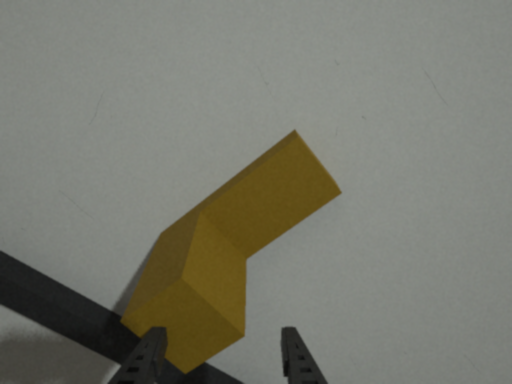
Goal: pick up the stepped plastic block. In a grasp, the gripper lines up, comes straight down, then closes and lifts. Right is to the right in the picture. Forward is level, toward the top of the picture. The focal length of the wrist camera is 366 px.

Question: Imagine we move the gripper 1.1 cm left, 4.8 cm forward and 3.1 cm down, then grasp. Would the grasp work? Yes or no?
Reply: No
